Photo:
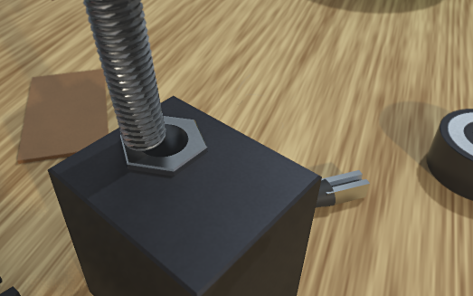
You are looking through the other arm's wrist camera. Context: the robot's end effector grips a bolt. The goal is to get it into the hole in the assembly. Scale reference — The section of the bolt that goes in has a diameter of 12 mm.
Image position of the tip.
[144, 136]
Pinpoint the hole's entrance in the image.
[162, 139]
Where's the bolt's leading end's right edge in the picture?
[165, 132]
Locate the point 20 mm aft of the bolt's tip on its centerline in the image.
[130, 74]
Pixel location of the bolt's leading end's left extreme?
[123, 140]
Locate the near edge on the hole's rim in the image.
[165, 156]
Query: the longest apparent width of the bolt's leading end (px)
43
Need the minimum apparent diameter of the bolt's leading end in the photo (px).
29
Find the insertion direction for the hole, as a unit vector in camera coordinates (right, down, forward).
[0.02, 0.77, 0.64]
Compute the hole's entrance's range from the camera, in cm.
11.7 cm
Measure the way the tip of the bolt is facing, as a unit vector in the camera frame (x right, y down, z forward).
[0.07, 0.73, 0.68]
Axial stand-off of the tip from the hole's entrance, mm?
0.6 mm
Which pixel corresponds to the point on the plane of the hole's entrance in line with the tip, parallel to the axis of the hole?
[144, 138]
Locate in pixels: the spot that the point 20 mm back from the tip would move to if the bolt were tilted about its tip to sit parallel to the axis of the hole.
[135, 71]
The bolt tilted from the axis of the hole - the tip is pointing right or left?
right
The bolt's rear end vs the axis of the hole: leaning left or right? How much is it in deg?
4° left
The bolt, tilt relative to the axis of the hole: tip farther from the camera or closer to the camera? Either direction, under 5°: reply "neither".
neither
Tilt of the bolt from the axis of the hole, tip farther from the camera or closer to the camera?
farther
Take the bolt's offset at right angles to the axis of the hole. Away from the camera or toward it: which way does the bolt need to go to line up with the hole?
toward
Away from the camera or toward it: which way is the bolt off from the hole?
away
